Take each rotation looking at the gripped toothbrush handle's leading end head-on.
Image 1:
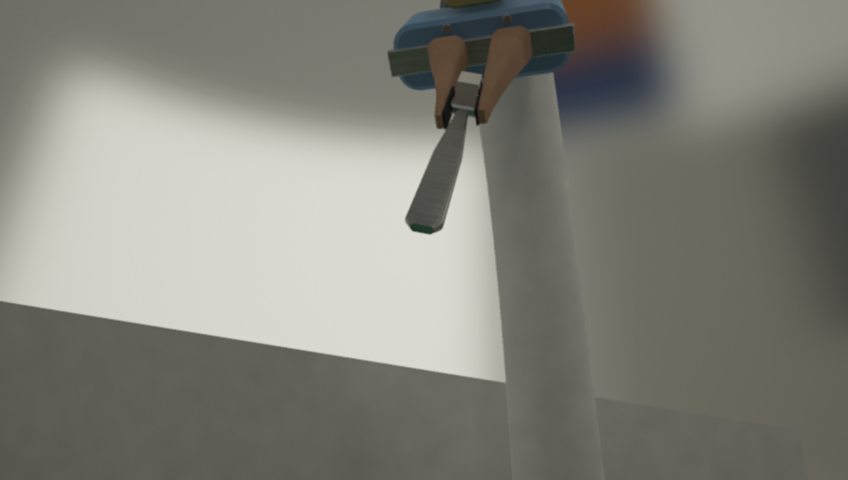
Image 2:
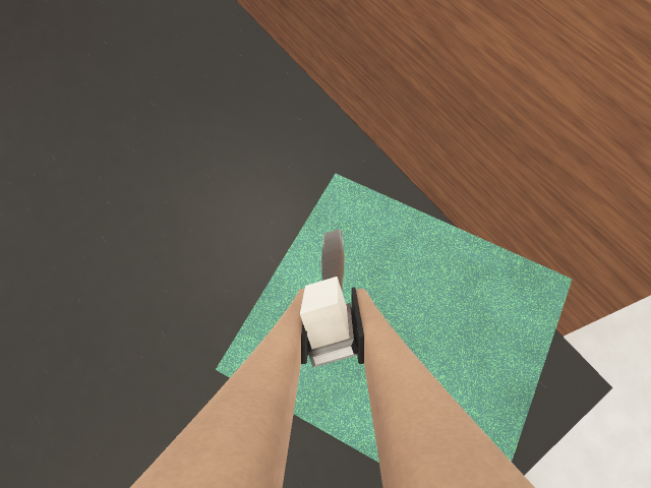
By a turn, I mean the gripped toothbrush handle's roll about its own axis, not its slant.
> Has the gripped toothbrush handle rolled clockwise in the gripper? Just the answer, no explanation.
yes
